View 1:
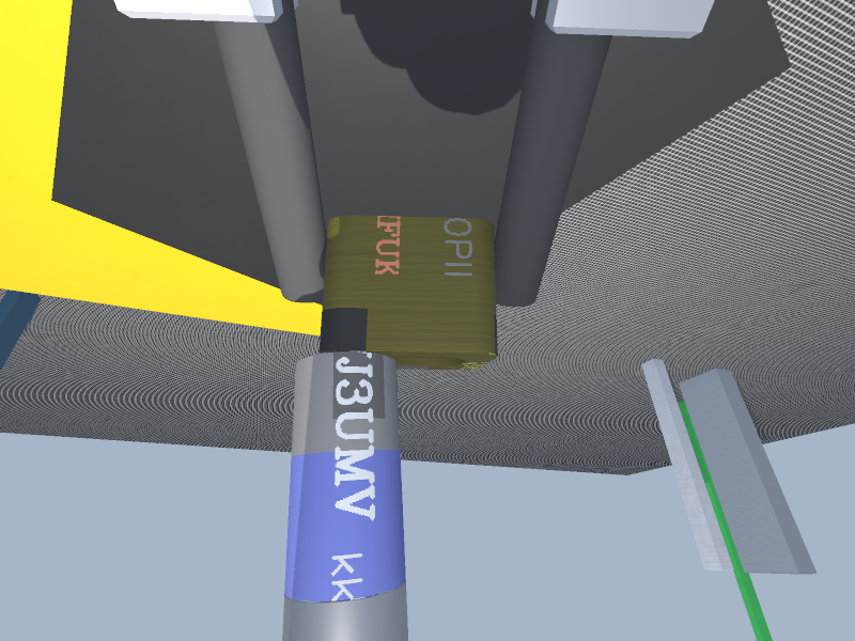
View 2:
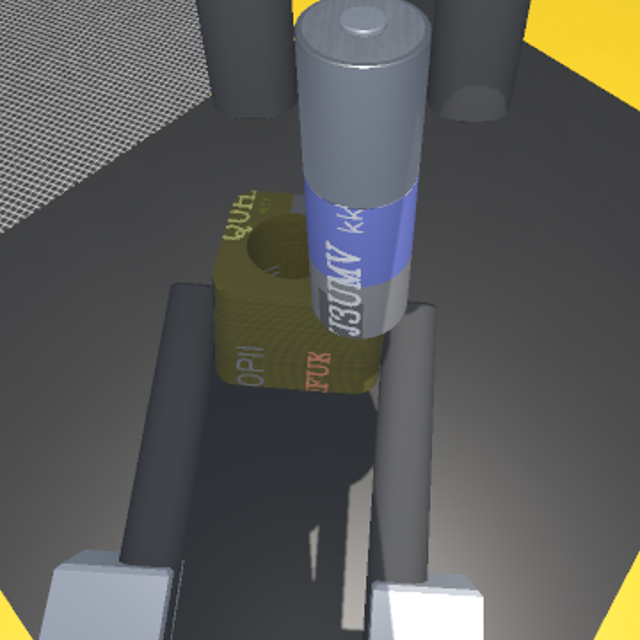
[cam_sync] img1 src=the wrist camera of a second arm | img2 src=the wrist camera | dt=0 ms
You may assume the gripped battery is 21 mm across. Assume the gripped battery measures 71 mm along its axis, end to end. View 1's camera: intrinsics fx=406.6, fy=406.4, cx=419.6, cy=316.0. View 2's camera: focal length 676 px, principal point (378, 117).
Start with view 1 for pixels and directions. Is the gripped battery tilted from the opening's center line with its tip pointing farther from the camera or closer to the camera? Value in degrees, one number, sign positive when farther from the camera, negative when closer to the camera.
8
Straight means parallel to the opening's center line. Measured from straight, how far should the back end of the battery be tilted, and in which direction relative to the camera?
8°, away from the camera
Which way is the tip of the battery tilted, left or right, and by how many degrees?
Left, 4 degrees
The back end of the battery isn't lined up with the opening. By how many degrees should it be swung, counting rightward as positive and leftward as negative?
-4°
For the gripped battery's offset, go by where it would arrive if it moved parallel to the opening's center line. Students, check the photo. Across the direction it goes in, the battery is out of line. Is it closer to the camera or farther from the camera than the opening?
Closer
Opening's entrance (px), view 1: (421, 361)
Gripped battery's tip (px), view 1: (347, 363)
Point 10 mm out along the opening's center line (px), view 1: (420, 401)
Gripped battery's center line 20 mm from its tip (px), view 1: (346, 463)
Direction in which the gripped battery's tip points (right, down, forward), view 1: [-0.06, -0.93, 0.36]
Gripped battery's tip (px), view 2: (359, 297)
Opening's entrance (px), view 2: (294, 244)
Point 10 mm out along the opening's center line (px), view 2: (295, 212)
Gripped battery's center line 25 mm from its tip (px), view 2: (360, 221)
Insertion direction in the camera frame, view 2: [-0.10, 0.84, 0.53]
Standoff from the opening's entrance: 3 mm
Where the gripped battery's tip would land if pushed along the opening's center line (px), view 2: (358, 306)
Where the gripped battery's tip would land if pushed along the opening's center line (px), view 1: (347, 350)
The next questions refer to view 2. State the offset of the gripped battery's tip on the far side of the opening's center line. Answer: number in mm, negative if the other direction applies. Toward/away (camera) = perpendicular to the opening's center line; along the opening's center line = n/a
-18
